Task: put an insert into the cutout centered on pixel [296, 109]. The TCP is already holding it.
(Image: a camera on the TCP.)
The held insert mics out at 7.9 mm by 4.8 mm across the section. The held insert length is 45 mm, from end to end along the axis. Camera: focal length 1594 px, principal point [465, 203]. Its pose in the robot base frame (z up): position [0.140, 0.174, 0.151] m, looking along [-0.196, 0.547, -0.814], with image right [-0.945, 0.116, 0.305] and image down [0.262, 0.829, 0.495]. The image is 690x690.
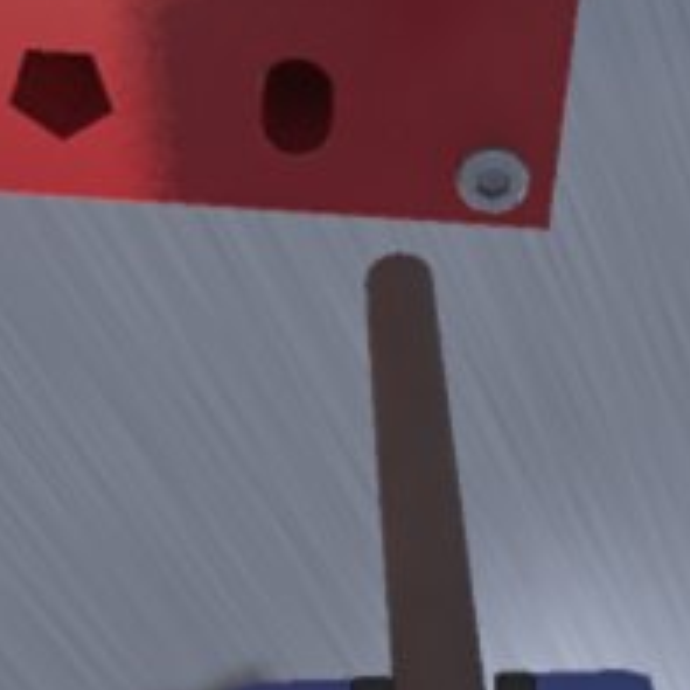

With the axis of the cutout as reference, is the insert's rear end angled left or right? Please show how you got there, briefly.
Tip at [399, 293]
30 mm back along its center line: [431, 626]
If it were straight, that would be at [385, 594]
The difference has a component of 51.3 px right
At about 18.24 px/mm, that's 51.3 / 18.24 = 2.8 mm
Its rear end leans asin(2.8 / 30) = 5° that way, so its tip points left
So: Right
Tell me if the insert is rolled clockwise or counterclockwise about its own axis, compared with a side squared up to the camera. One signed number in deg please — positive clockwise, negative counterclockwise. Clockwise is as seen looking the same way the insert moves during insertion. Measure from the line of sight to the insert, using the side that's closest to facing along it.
3
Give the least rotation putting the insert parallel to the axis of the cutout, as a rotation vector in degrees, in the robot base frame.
[5, 4, -1]
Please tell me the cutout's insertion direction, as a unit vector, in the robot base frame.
[-0.29, 0.06, -0.96]
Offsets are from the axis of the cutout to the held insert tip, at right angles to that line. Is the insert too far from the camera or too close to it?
Too far from the camera, by 1.0 mm.
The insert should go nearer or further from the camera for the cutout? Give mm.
Nearer, 1.0 mm.
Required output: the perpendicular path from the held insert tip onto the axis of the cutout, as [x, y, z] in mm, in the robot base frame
[8.3, -3.3, -2.7]
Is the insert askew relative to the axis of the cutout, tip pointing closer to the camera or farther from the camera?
Closer
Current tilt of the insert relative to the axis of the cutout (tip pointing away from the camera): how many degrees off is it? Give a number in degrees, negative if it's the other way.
-4
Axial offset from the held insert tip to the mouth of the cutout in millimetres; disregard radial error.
24.6 mm
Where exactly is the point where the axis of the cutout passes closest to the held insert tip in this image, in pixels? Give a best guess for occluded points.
[268, 266]
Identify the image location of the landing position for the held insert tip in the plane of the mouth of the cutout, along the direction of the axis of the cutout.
[406, 133]
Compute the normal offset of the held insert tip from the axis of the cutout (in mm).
9.4
